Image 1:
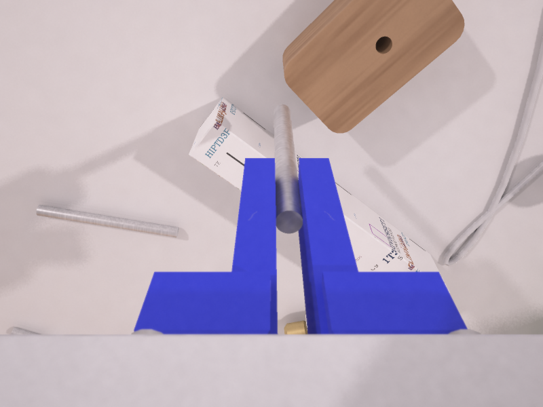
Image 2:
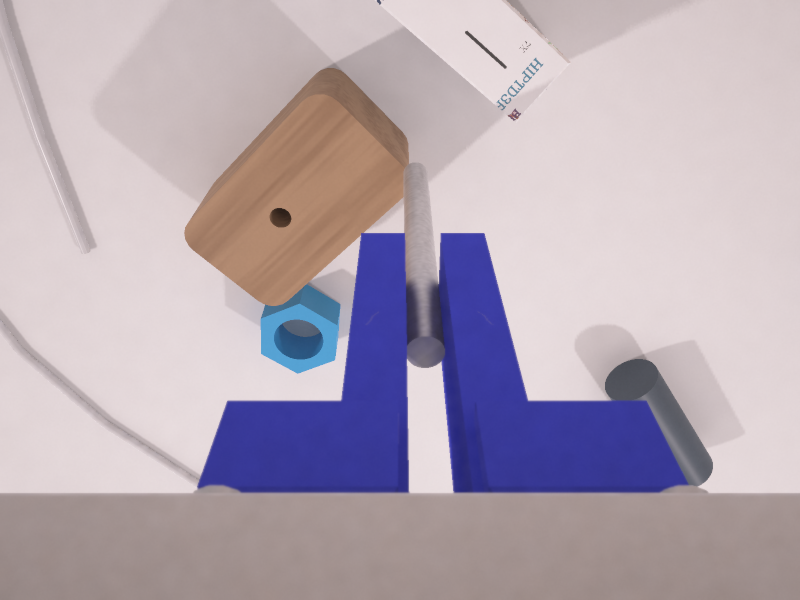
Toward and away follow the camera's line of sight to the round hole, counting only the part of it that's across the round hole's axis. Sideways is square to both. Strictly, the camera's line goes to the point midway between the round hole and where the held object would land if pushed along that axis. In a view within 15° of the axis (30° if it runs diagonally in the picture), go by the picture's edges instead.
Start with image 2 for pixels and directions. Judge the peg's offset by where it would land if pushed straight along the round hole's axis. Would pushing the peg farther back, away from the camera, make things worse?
No
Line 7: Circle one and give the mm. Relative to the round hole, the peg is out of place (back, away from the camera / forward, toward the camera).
Forward, toward the camera, 27 mm
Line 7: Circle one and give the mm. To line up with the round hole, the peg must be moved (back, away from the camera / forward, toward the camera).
Back, away from the camera, 27 mm
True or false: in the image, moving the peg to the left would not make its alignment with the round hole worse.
True
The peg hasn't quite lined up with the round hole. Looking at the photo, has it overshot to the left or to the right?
It has overshot to the right.
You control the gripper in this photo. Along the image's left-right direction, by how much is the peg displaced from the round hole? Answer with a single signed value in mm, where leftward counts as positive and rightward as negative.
-32 mm
